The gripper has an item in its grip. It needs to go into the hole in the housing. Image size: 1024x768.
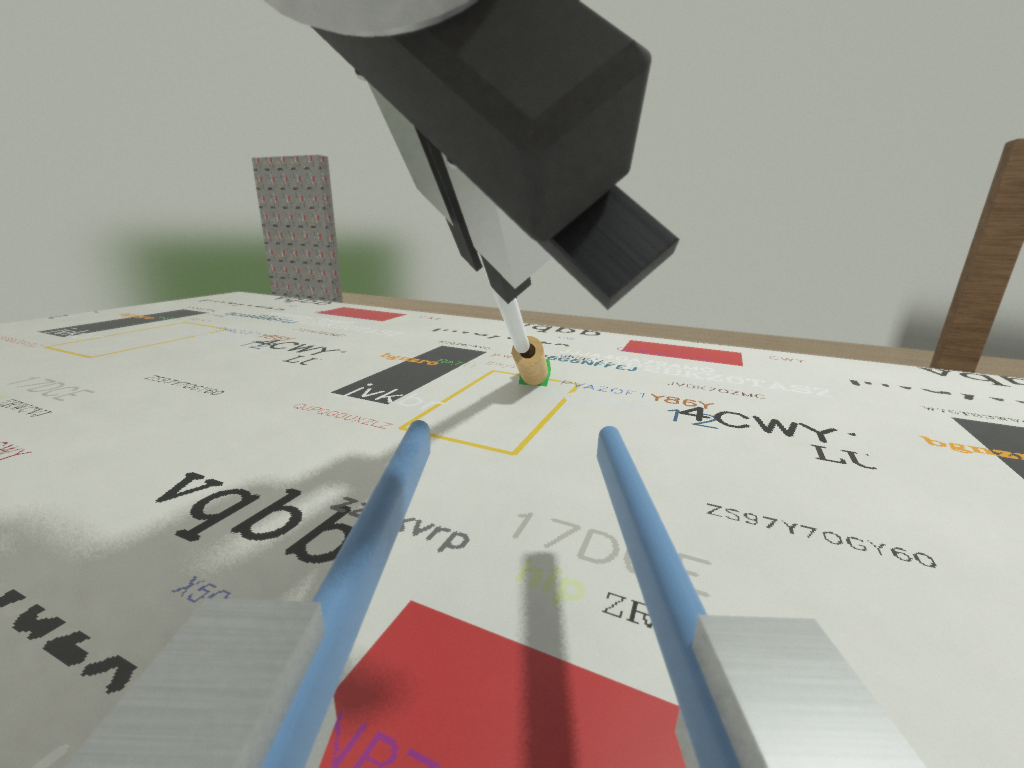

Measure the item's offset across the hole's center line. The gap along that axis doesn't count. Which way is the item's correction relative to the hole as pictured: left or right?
Right
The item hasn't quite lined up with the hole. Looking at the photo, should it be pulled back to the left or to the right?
It should be pulled back to the right.
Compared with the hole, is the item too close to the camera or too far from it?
Too far
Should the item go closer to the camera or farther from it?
Closer
